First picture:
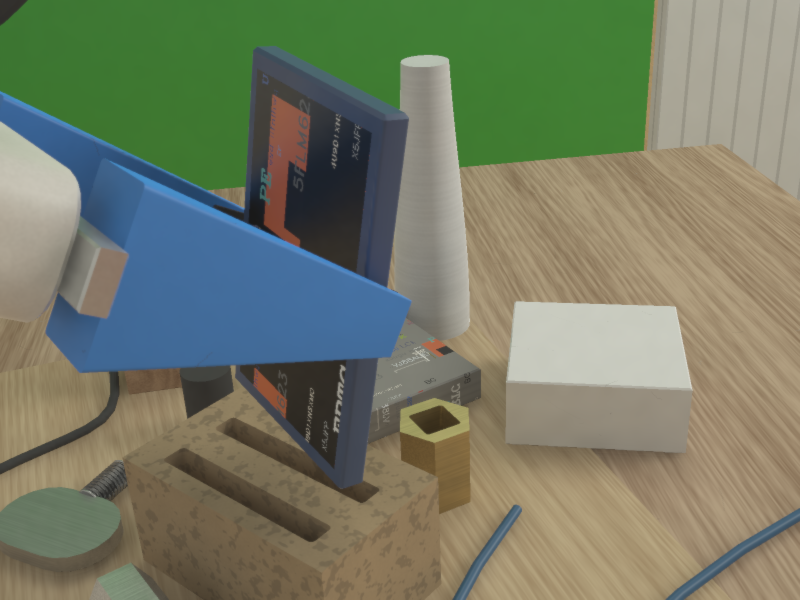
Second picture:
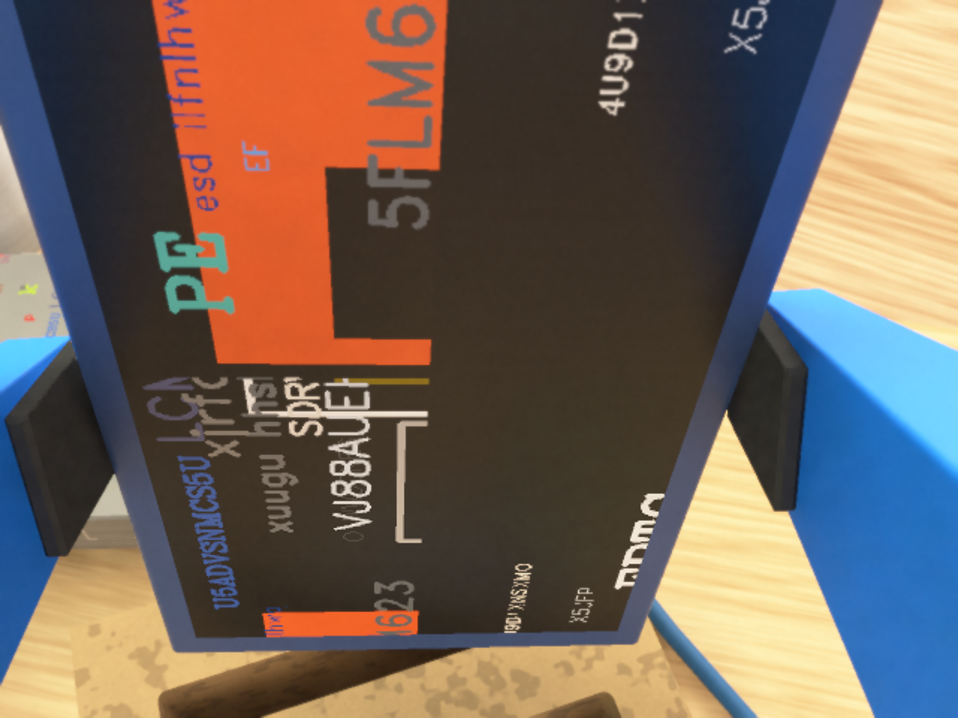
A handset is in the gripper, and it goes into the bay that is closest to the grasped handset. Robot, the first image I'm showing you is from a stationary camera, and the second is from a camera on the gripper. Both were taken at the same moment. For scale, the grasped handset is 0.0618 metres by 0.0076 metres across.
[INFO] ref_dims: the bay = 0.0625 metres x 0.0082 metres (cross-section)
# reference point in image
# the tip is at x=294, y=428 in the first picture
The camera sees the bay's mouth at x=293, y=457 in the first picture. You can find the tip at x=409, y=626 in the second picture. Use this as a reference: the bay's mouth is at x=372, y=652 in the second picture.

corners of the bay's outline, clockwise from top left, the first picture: x=213, y=428, x=232, y=416, x=381, y=489, x=362, y=504
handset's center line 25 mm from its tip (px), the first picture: x=300, y=353
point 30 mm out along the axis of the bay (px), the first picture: x=283, y=371
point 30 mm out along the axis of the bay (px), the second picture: x=350, y=572
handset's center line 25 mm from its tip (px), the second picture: x=413, y=523
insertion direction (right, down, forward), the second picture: [0.00, 0.56, 0.83]
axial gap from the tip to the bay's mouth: 14.7 mm
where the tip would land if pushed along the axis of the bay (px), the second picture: x=416, y=661
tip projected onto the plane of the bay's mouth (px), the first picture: x=298, y=469
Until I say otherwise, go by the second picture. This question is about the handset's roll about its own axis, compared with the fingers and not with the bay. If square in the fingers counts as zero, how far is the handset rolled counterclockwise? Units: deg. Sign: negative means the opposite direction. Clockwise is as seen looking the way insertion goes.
1
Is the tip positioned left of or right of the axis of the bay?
right
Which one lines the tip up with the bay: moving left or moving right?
left
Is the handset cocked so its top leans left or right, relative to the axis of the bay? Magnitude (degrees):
6° right
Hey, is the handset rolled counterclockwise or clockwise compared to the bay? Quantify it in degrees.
16° clockwise
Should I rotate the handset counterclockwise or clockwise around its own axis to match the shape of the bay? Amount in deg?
16° counterclockwise
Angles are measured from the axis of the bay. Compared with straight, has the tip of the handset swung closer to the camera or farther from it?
closer
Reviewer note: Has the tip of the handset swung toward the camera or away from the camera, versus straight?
The tip has swung 7° toward the camera.
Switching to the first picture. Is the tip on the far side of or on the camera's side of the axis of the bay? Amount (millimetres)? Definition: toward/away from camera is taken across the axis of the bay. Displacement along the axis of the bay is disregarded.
6.5 mm to the camera's side
